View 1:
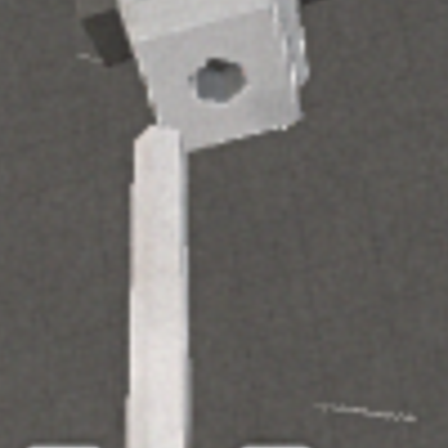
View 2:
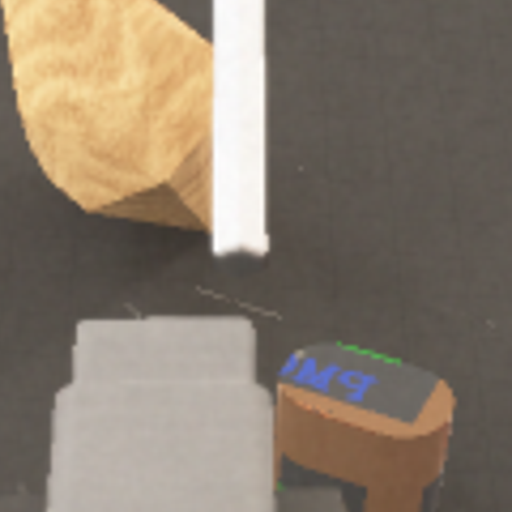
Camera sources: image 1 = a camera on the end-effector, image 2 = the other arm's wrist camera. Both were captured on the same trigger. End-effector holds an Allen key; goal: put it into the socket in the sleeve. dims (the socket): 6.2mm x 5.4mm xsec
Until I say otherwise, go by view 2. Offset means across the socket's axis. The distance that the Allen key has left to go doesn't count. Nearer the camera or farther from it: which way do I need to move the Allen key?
Farther from it.

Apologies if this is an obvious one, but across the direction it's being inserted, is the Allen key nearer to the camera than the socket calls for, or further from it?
nearer

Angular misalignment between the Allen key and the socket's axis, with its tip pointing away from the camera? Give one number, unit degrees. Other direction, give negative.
7
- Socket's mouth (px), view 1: (219, 83)
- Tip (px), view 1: (159, 145)
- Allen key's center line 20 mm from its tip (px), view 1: (159, 247)
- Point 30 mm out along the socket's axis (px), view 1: (237, 255)
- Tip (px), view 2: (239, 263)
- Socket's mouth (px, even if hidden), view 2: (167, 375)
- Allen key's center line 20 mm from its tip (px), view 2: (239, 99)
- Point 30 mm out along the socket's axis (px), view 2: (171, 145)
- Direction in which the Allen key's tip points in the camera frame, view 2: [-0.06, 0.81, -0.58]
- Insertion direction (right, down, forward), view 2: [-0.06, 0.74, -0.67]
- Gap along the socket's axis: 12 mm
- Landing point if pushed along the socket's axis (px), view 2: (240, 359)
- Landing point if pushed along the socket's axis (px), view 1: (155, 82)
